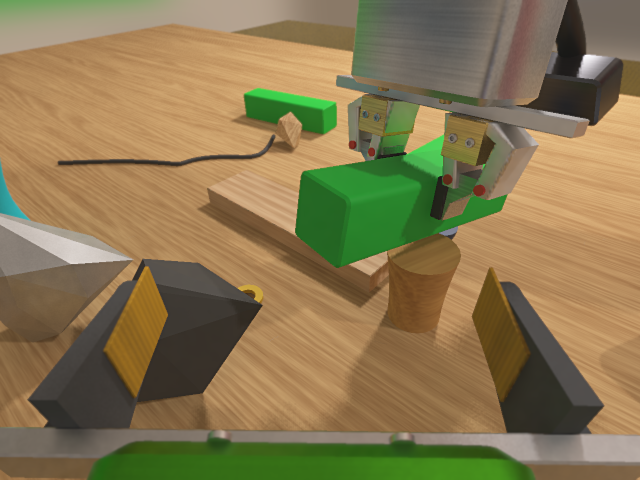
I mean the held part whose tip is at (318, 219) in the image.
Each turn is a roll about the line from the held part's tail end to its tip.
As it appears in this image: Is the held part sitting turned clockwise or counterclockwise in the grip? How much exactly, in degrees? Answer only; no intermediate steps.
4.3 degrees clockwise
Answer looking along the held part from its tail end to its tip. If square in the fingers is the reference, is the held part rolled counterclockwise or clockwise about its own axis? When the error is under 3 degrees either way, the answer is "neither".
Counterclockwise
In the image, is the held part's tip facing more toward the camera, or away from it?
Toward
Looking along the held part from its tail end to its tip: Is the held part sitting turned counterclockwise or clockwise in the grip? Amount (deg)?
4.3 degrees counterclockwise
